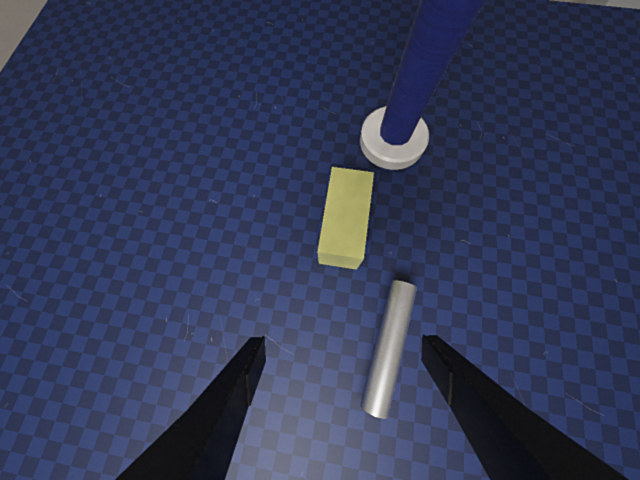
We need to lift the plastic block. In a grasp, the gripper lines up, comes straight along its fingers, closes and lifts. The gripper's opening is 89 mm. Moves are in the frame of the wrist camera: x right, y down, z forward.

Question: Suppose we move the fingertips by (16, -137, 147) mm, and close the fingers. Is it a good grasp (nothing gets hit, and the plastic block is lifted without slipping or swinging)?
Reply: Yes
